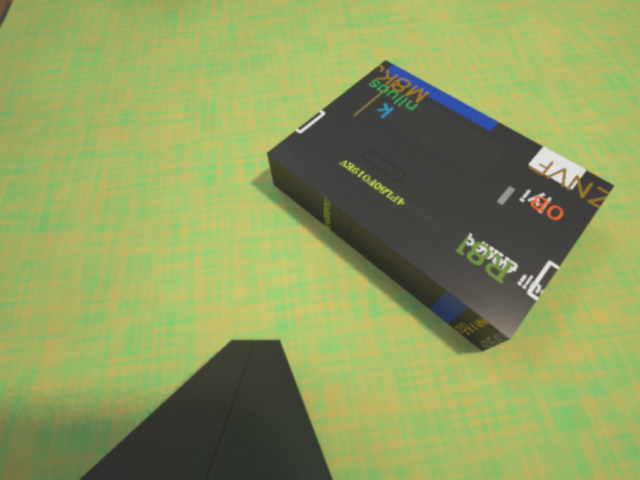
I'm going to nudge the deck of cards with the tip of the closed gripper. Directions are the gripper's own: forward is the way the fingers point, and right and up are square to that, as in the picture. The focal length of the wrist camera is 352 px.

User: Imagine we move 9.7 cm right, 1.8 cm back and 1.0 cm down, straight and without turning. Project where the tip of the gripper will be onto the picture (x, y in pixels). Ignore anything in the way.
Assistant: (636, 439)

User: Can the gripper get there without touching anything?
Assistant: Yes

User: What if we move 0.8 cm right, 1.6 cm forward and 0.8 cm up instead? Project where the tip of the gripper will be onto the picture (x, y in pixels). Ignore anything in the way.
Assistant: (291, 305)

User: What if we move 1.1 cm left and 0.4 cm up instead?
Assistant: (219, 350)
